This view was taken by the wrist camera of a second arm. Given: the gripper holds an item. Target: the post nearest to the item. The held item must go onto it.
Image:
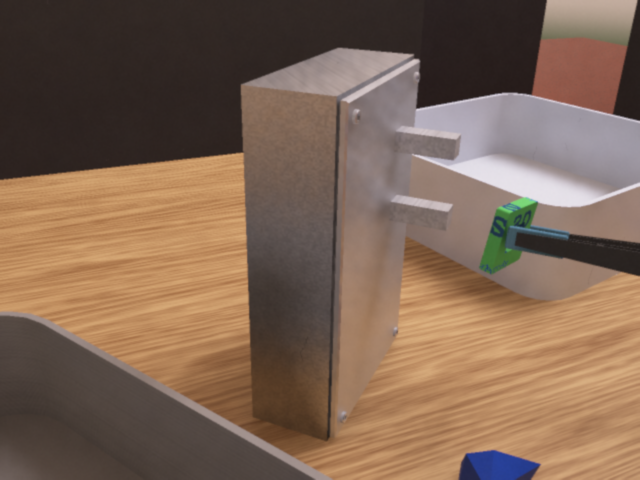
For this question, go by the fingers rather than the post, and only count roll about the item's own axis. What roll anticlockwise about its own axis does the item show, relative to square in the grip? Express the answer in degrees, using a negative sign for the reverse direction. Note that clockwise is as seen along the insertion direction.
+16
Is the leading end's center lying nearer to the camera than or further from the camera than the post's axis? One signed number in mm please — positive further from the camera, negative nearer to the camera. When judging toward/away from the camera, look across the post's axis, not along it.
+7.6
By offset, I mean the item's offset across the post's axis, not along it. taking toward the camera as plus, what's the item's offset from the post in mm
-7.6 mm
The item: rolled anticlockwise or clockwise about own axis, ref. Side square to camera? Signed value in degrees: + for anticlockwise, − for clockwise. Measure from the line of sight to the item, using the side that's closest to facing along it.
+21
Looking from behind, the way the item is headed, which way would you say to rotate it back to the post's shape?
Counterclockwise.
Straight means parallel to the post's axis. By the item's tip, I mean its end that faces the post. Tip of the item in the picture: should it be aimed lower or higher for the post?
lower
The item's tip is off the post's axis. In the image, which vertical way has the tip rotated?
Up
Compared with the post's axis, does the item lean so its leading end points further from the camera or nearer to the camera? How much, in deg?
Further, 14°
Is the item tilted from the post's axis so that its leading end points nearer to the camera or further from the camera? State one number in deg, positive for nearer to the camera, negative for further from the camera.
-14
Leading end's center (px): x=502, y=232
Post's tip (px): x=449, y=217
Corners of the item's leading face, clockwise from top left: x=496, y=207, x=526, y=195, x=507, y=254, x=477, y=269
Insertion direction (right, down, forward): [-0.91, -0.19, 0.36]
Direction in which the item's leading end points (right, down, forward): [-0.74, -0.39, 0.55]
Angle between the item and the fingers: 19°
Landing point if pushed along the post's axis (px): x=452, y=222
